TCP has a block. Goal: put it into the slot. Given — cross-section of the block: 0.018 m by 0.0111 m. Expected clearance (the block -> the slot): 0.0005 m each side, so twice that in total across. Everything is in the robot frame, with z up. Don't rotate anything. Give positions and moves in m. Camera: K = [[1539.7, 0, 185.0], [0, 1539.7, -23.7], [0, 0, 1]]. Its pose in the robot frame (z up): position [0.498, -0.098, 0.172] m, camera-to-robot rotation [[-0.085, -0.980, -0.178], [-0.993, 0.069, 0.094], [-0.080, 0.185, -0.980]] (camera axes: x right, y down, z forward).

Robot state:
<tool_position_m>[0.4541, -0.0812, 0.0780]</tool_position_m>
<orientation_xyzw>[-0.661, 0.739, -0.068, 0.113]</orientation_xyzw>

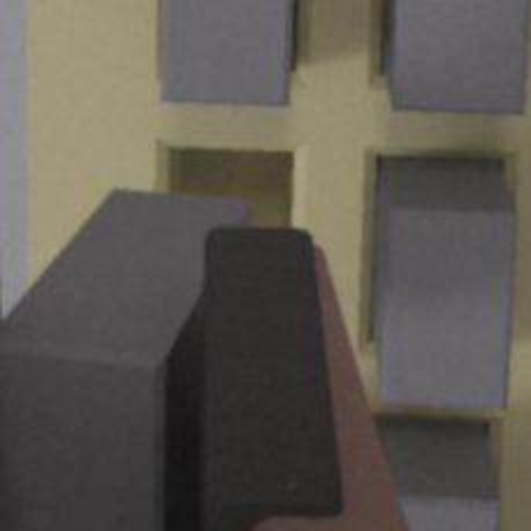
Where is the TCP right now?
[0.4541, -0.0812, 0.0780]
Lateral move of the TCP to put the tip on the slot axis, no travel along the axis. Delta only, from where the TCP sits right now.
[-0.0051, -0.0020, 0.0000]
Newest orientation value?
[-0.661, 0.739, -0.068, 0.113]
